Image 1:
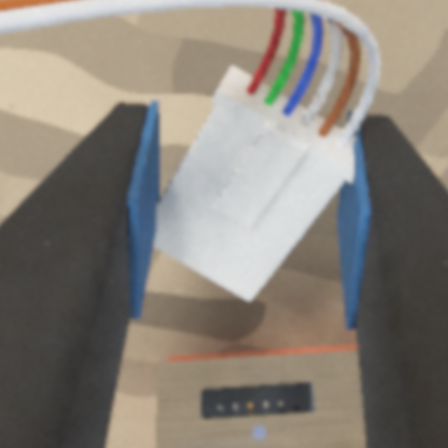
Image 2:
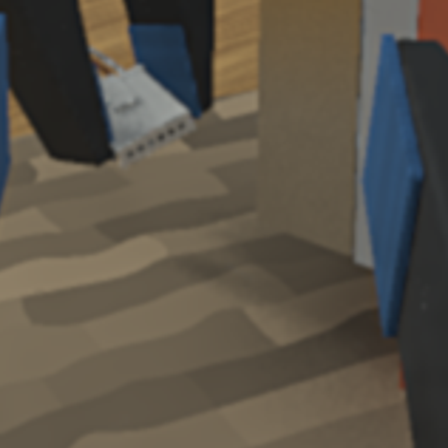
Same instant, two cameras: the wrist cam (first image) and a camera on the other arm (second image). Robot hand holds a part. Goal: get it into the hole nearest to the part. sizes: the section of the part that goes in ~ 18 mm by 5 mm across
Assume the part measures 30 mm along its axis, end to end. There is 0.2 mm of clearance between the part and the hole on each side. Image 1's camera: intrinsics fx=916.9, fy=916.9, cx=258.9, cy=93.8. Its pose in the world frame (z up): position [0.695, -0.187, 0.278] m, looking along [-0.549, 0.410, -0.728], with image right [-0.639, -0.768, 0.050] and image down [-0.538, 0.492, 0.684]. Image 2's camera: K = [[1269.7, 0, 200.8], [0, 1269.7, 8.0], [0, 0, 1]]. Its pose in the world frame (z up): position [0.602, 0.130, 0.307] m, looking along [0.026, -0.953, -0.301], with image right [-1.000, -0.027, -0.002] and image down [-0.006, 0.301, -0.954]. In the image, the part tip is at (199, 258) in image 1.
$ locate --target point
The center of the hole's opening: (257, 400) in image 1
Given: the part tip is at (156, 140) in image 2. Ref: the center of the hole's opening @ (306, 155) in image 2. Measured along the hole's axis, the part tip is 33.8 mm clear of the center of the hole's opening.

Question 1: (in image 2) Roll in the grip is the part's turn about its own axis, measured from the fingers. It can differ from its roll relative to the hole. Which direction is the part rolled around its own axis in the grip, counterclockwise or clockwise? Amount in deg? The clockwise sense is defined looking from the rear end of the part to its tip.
15.8° clockwise
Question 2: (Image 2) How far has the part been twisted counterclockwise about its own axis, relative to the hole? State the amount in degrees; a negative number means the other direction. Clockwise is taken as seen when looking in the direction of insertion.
-20.8
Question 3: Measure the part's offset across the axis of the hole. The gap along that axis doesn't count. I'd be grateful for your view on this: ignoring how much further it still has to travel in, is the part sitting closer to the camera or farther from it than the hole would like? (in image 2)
closer
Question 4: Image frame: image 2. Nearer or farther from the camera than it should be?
nearer
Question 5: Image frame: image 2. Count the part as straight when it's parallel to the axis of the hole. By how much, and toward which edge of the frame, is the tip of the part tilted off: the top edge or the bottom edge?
13.0° toward the bottom edge
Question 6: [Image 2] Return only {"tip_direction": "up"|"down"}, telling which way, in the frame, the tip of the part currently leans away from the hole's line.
{"tip_direction": "down"}
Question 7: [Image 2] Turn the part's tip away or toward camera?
away
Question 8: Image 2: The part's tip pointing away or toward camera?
toward
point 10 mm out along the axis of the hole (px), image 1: (255, 368)
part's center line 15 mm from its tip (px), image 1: (244, 193)
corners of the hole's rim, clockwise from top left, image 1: (200, 388), (312, 381), (316, 412), (200, 419)
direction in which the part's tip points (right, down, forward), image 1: [-0.43, 0.67, 0.61]
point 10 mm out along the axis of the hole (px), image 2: (266, 142)
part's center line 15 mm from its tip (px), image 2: (131, 115)
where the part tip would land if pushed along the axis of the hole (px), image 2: (286, 183)
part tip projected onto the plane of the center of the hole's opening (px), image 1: (215, 382)
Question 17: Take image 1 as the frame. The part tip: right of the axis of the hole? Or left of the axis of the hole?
left
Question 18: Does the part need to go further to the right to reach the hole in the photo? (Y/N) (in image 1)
Y
